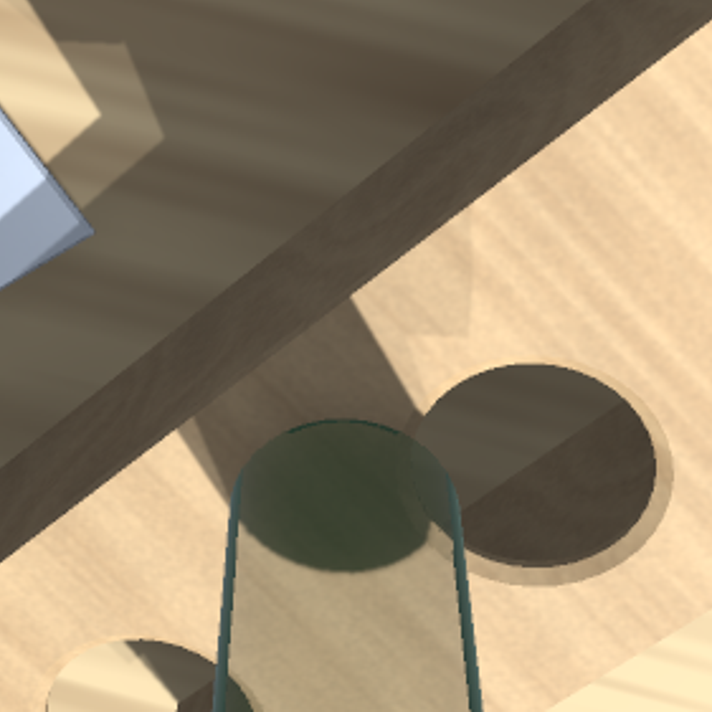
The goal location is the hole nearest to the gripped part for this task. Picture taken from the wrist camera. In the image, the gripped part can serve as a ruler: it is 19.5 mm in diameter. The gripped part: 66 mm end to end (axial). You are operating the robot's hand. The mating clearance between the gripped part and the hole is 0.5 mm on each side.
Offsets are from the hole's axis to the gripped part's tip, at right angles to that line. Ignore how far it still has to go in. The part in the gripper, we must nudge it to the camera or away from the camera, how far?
To the camera, 3.1 mm.
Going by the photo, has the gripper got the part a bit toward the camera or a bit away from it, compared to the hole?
A bit away from the camera, 3.1 mm.
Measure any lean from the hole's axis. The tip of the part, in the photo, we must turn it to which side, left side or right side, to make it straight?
right
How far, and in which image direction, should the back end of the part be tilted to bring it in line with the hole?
4° to the left
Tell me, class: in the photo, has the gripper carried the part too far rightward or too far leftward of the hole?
It has carried it too far leftward.
